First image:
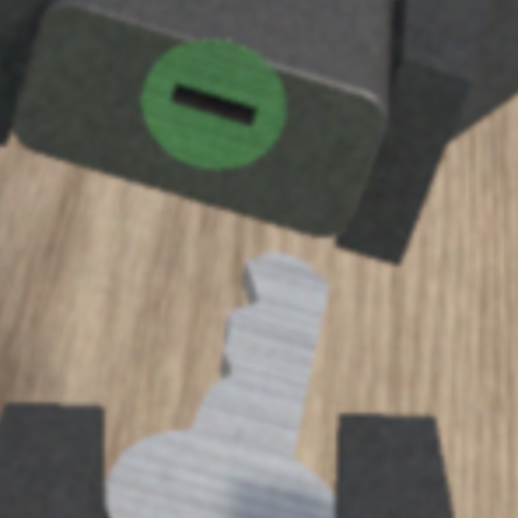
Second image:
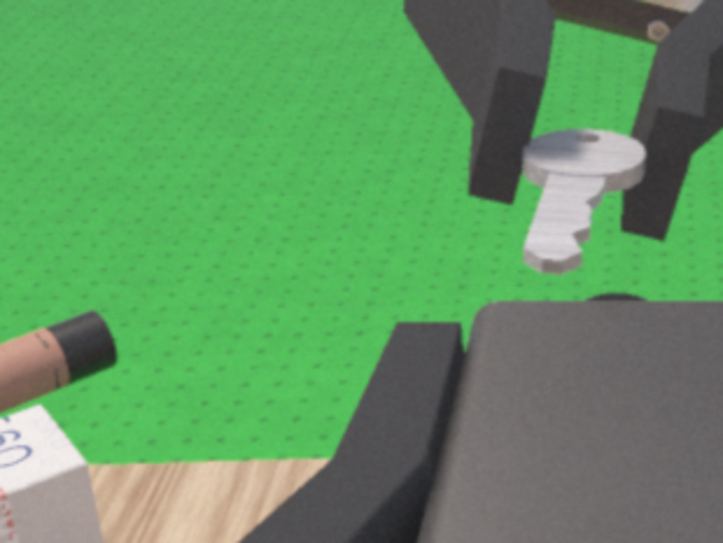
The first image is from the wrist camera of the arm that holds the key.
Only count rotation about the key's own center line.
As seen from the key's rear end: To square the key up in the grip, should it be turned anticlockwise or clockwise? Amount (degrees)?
13.0° anticlockwise
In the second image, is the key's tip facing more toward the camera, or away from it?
toward
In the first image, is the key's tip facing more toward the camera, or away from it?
away
